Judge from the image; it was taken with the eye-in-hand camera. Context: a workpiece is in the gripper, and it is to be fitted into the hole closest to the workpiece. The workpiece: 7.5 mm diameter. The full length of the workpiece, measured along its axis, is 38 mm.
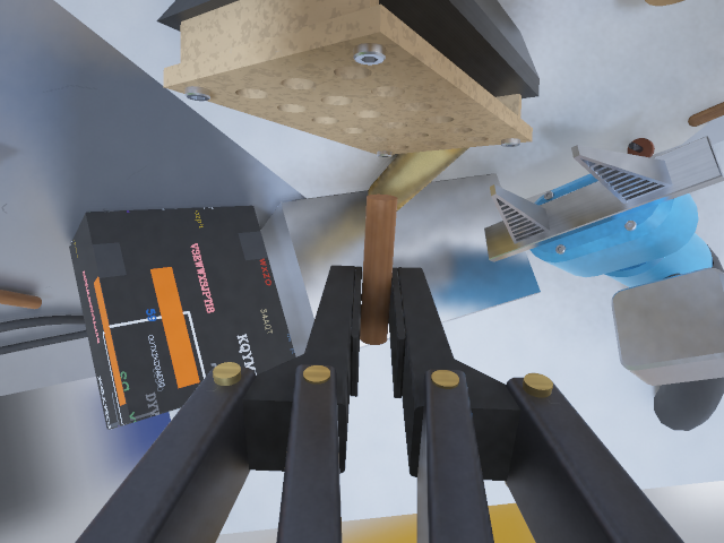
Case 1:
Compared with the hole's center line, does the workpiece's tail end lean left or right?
left
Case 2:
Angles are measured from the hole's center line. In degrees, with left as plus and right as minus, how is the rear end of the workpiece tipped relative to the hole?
+2°
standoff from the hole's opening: 24.2 mm
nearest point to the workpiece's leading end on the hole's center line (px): (384, 196)
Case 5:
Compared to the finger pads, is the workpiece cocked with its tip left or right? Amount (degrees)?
right, 1°
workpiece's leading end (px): (382, 197)
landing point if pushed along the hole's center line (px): (385, 96)
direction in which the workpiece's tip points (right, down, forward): [0.04, -0.94, -0.34]
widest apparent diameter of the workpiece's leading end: 31 px
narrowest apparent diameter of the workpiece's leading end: 6 px
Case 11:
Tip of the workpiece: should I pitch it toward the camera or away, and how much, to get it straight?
Away, 17°
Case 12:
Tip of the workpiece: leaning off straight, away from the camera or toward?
Toward
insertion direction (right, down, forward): [0.03, -1.00, -0.05]
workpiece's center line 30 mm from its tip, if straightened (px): (378, 319)
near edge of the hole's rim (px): (388, 86)
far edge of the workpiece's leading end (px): (382, 194)
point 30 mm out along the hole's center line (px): (383, 220)
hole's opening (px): (387, 91)
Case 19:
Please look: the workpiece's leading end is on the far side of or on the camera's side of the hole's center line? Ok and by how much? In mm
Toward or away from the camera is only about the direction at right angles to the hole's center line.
far side, 3.5 mm
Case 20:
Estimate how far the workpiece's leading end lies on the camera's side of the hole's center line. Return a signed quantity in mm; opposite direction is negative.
-3.5
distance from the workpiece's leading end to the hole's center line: 3.6 mm
